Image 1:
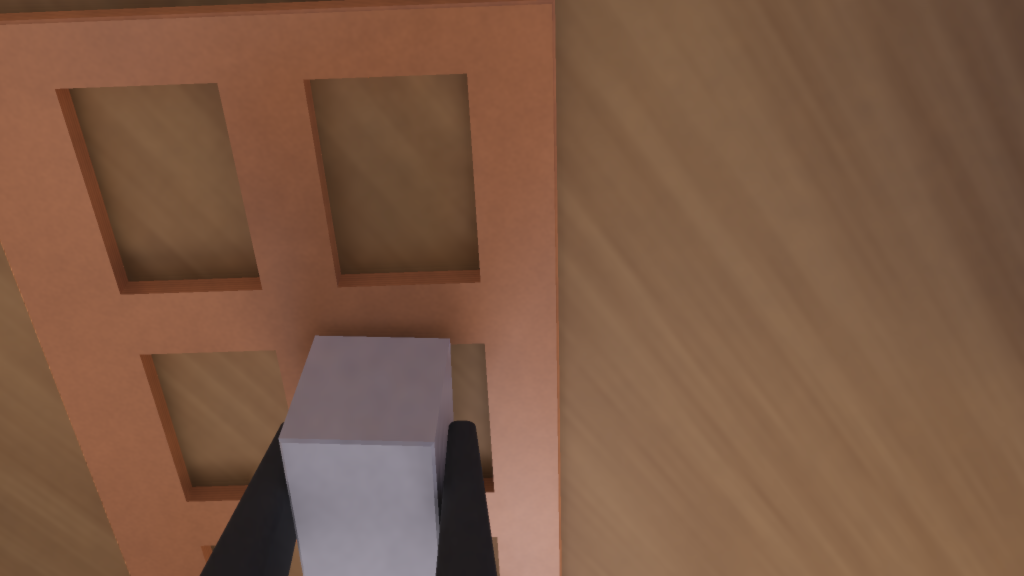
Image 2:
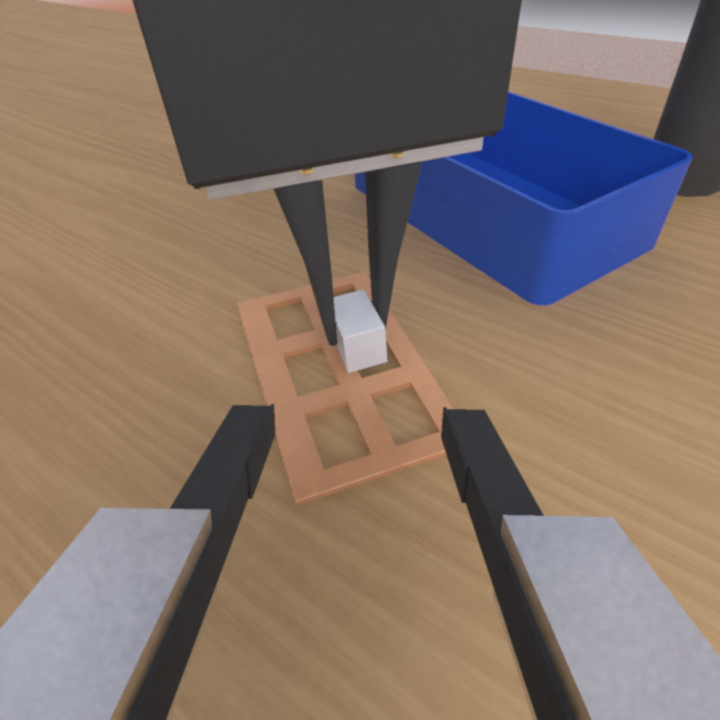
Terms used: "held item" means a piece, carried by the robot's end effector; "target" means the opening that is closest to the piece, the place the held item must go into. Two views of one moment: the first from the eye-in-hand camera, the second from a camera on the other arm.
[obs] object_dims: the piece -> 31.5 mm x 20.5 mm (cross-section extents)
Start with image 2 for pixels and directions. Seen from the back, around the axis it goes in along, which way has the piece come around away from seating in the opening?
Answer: Clockwise
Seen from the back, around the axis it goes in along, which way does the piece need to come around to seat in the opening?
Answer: Counterclockwise
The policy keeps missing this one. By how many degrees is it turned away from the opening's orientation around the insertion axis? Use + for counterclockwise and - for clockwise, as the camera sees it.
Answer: -2°
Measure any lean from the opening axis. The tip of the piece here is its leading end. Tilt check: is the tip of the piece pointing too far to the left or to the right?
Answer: right
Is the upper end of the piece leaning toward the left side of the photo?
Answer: Yes
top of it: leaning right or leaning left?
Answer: left
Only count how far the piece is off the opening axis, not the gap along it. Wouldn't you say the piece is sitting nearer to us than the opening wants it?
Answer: No
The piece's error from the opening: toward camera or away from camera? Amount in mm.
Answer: Away from camera, 2 mm.
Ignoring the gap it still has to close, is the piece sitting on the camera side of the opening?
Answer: No
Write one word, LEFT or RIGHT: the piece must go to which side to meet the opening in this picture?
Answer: RIGHT
